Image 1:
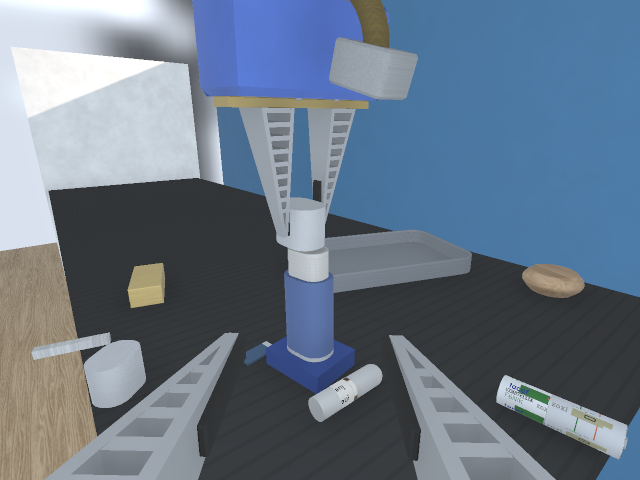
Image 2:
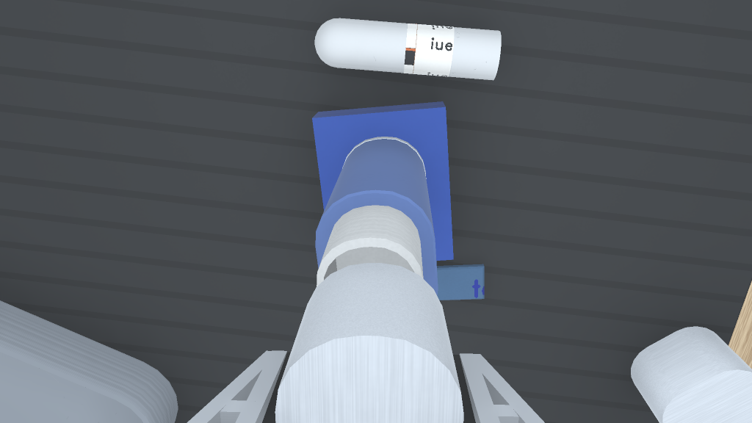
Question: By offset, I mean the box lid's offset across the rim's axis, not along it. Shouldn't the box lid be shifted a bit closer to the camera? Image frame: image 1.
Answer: Yes
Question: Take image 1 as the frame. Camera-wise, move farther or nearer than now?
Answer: Nearer
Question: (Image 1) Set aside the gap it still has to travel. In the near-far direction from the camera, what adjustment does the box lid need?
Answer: Move it nearer the camera.
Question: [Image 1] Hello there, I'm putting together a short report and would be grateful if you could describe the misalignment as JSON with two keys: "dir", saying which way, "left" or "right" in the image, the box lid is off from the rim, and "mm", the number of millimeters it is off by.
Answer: {"dir": "left", "mm": 6}
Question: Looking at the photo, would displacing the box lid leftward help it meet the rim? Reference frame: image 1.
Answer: No
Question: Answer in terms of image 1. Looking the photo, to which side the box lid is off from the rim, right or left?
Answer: Left
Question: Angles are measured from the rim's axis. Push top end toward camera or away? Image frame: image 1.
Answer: away
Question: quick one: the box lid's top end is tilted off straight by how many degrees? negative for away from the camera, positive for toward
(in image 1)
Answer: +4°
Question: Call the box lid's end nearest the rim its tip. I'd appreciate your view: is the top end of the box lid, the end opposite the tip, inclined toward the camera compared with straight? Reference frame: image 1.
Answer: Yes
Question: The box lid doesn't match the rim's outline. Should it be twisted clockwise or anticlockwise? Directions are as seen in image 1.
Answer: anticlockwise
